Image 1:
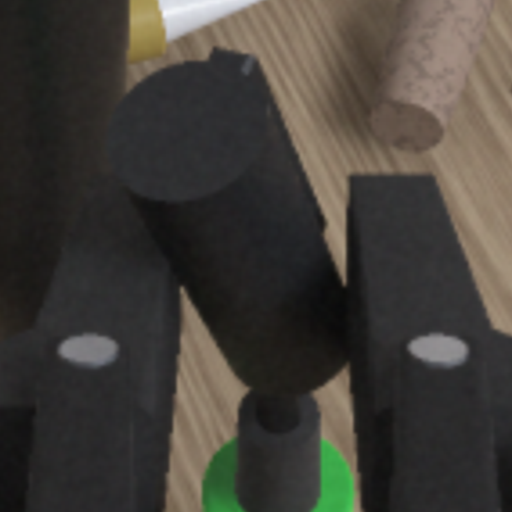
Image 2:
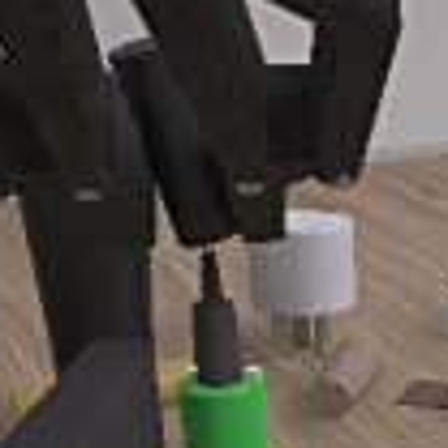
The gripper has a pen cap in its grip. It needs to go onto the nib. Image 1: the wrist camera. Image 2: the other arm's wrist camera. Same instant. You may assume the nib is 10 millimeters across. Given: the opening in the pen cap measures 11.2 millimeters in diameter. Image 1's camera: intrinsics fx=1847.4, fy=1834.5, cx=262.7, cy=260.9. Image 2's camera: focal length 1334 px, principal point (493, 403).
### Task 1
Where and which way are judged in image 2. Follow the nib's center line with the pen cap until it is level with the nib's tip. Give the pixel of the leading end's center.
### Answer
(214, 250)
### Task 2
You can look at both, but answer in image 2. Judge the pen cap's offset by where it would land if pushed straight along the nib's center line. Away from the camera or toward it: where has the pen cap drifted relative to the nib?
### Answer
Away from it
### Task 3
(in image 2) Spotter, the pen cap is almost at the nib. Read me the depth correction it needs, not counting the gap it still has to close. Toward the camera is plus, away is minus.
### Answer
+0.7 mm
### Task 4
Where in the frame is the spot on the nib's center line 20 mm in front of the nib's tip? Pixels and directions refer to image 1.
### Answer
(281, 246)
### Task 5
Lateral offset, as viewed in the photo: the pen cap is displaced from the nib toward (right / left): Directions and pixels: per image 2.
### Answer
Right
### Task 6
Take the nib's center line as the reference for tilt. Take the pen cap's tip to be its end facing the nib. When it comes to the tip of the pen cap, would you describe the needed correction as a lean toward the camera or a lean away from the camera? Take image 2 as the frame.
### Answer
Toward
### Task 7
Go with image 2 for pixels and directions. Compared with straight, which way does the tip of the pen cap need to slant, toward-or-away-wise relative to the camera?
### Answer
Toward the camera
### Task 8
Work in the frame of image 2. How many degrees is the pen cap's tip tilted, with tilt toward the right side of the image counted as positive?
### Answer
14.2°
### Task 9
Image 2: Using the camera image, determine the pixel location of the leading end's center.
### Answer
(212, 234)
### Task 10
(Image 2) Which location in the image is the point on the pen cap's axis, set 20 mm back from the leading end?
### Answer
(178, 141)
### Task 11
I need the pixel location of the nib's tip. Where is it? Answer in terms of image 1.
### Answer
(279, 359)
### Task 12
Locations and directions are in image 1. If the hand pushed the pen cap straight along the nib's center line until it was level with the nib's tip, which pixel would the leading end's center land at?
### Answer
(290, 353)
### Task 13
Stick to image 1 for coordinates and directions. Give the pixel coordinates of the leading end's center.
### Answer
(291, 335)
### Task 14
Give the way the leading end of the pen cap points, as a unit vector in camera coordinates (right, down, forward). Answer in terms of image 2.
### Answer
[0.23, 0.85, 0.48]
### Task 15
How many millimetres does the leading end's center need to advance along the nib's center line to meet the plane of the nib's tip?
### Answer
3.3 mm
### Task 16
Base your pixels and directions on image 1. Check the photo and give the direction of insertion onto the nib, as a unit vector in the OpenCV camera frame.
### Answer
[0.00, 0.58, 0.81]
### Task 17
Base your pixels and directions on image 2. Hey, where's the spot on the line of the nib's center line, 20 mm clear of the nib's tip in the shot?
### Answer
(198, 153)
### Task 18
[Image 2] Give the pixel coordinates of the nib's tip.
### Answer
(207, 251)
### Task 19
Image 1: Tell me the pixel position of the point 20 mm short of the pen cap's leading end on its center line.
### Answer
(243, 241)
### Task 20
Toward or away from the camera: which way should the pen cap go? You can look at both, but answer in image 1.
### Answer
Toward the camera
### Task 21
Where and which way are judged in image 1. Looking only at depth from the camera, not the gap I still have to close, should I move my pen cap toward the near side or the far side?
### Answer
Toward the near side.
